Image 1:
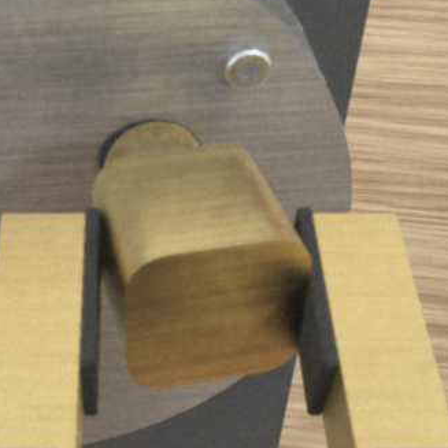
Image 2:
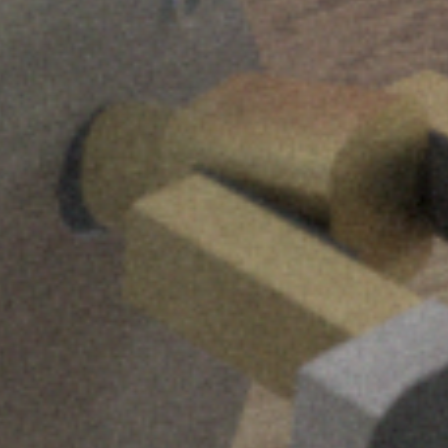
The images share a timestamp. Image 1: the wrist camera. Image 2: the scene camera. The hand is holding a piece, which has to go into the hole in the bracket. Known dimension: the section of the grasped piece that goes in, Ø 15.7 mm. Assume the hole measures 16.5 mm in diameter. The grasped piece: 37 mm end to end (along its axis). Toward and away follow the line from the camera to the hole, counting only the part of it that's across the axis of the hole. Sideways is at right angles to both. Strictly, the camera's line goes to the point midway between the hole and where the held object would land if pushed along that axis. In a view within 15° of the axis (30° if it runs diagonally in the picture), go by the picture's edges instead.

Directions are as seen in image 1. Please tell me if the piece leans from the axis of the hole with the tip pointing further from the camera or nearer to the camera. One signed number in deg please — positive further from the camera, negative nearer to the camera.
6.7
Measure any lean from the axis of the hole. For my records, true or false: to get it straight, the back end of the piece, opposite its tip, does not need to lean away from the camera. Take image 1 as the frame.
False
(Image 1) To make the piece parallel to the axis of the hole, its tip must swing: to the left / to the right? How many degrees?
7.7° right
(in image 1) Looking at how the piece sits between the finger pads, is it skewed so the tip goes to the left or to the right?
left
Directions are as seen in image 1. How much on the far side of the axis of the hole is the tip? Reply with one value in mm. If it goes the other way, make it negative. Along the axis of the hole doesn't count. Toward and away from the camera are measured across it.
-1.2
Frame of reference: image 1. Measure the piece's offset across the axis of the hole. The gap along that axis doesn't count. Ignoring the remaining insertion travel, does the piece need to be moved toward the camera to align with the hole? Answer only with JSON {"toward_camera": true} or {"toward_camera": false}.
{"toward_camera": false}
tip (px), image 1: (152, 162)
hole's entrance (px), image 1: (149, 163)
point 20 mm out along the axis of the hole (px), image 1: (163, 252)
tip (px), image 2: (115, 163)
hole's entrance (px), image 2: (104, 169)
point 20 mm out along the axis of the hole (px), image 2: (235, 220)
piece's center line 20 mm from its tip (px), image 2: (256, 186)
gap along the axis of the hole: 1.5 mm
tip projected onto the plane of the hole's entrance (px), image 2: (106, 159)
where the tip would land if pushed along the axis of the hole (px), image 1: (151, 156)
